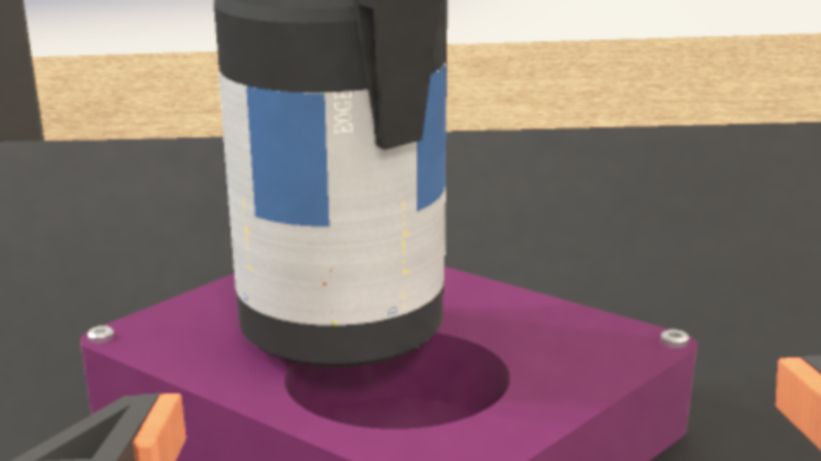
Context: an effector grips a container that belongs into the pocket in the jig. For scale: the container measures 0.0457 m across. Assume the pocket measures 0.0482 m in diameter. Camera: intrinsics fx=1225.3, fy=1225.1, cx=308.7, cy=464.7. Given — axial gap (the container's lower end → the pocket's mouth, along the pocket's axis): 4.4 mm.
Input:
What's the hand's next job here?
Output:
Move the container 12.0 mm right and 17.8 mm toward the camera. Then push it straight in.

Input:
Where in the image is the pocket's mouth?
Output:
[396, 375]

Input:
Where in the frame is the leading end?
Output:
[340, 324]

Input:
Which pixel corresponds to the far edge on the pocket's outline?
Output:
[393, 330]

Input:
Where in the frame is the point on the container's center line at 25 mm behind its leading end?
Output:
[337, 218]

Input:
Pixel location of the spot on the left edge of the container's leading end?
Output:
[249, 326]

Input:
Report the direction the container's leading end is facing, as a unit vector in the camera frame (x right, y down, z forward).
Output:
[0.04, 0.85, 0.53]

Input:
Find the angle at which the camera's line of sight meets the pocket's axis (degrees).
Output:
64.0

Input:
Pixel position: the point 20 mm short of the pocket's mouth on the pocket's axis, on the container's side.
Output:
[396, 288]

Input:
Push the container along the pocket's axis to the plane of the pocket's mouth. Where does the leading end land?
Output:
[341, 342]
